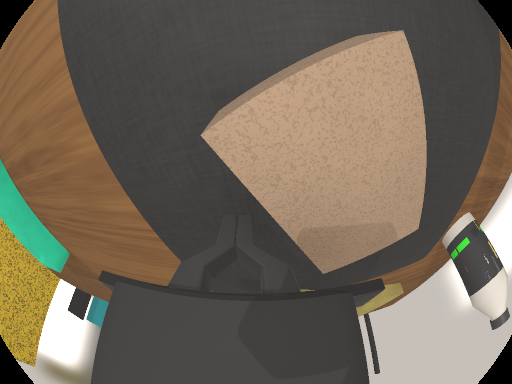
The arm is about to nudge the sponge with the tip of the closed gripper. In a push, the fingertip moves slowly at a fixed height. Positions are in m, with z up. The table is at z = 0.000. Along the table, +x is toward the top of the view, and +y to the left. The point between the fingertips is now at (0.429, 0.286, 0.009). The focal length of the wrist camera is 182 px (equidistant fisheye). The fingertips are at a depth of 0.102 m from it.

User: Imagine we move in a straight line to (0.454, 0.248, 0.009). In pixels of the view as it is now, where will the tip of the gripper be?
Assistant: (312, 189)

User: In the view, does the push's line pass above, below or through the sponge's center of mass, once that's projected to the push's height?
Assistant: Through it

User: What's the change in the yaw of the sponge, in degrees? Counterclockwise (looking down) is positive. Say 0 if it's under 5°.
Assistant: 0

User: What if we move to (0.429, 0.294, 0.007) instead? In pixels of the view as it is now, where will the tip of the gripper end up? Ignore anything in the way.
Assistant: (225, 221)

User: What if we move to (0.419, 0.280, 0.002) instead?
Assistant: (249, 225)

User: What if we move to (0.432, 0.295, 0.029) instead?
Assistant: (216, 249)
